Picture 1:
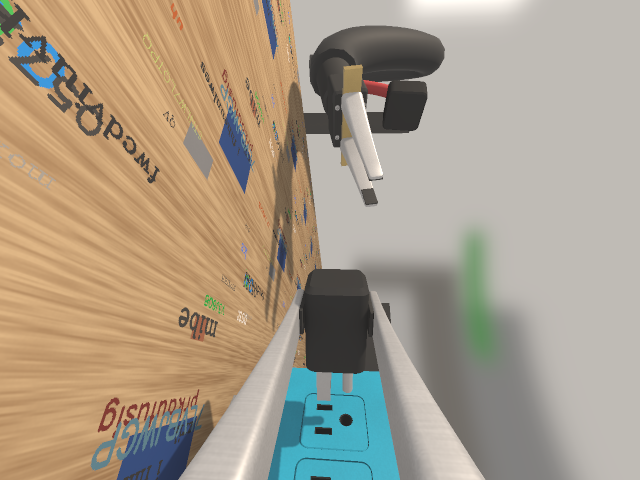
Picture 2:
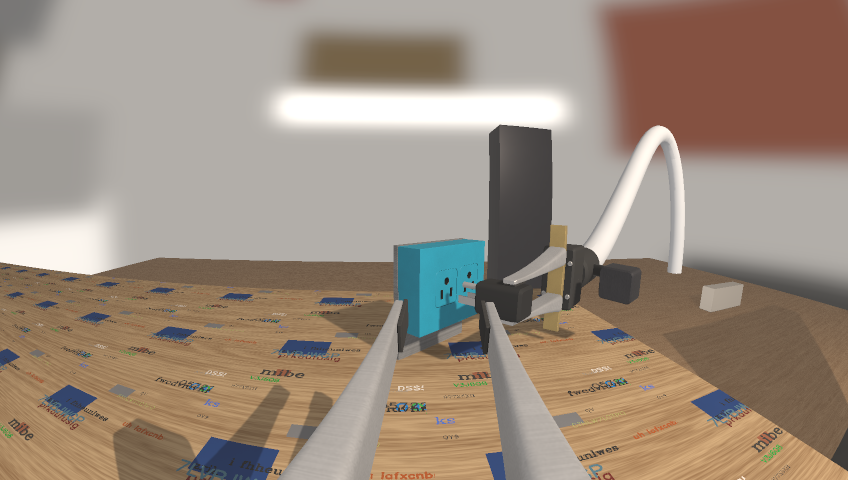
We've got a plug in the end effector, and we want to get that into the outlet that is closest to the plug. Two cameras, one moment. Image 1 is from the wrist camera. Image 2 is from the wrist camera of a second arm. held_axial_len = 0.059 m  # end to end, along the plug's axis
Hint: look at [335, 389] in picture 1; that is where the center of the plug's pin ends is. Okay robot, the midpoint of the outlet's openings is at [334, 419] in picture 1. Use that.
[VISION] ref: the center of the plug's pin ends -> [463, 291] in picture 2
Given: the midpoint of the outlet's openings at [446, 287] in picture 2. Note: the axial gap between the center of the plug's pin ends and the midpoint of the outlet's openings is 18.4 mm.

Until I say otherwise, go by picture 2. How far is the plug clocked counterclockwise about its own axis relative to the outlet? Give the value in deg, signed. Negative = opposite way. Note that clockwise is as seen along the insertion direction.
0

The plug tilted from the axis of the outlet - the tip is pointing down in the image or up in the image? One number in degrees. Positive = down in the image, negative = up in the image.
0
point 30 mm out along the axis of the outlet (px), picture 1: [335, 370]
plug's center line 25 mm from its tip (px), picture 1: [335, 345]
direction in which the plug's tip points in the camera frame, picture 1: [0.00, 0.96, 0.28]
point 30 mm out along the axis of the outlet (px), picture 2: [475, 293]
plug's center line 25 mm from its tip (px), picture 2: [488, 296]
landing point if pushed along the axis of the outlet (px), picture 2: [446, 287]
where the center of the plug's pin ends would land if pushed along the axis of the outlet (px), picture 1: [334, 418]
